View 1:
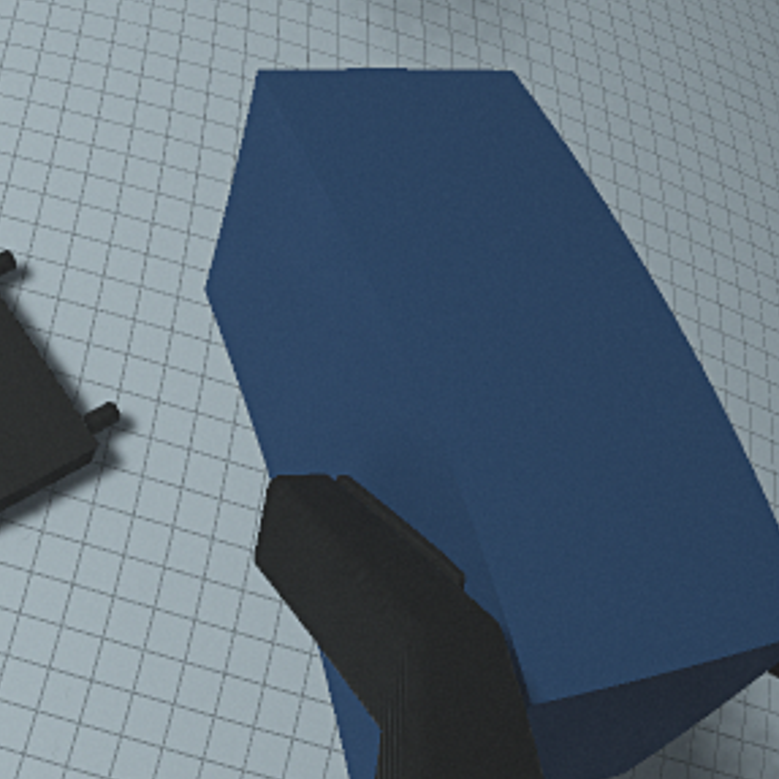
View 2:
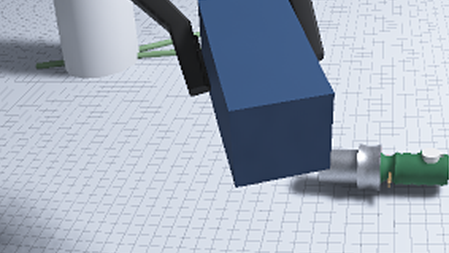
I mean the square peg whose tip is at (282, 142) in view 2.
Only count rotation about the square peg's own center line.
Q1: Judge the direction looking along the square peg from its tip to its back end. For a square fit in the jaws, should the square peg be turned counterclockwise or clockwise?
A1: Counterclockwise

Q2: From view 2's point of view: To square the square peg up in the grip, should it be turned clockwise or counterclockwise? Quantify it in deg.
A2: Counterclockwise, 8°

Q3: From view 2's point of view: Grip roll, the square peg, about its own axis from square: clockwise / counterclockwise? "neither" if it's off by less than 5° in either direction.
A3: Clockwise
